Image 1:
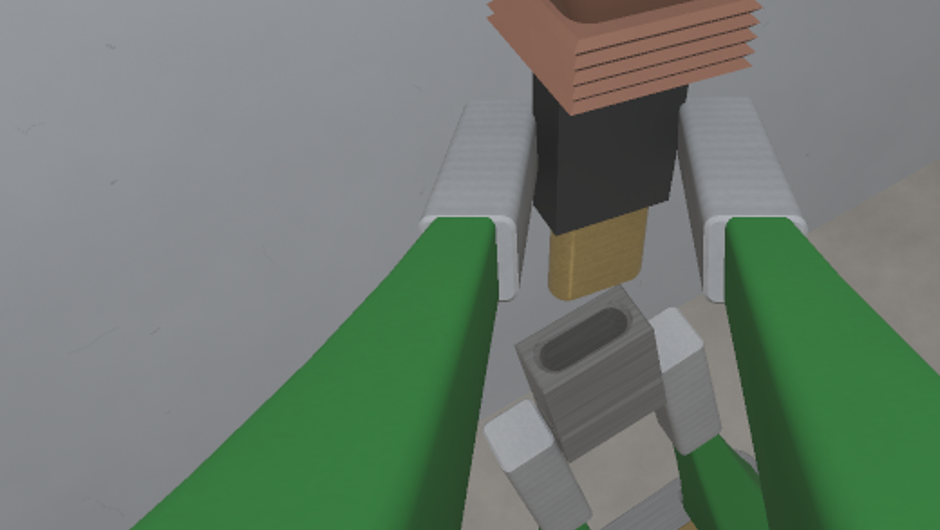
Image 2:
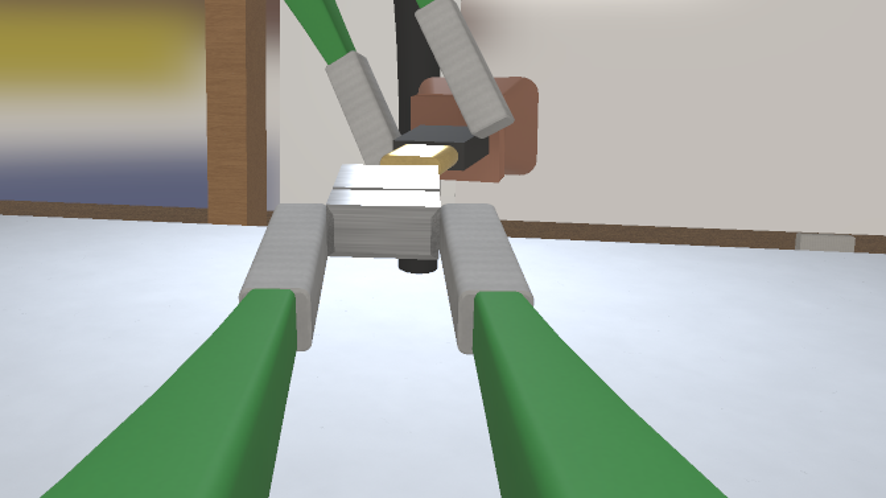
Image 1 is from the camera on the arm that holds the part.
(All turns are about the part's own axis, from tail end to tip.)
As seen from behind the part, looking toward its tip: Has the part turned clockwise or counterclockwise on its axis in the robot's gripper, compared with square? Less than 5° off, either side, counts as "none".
Counterclockwise
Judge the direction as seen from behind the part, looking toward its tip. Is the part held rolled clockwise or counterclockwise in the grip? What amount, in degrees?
Counterclockwise, 29°
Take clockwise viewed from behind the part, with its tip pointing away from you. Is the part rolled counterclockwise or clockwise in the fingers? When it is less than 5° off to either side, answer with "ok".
Counterclockwise
